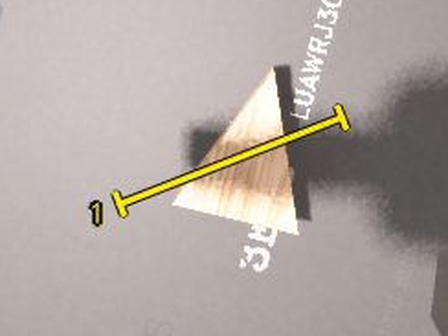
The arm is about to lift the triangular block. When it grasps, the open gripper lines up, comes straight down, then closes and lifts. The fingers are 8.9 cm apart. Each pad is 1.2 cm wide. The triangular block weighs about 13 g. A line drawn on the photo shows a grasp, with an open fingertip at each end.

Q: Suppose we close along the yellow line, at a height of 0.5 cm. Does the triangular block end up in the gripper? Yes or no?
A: Yes
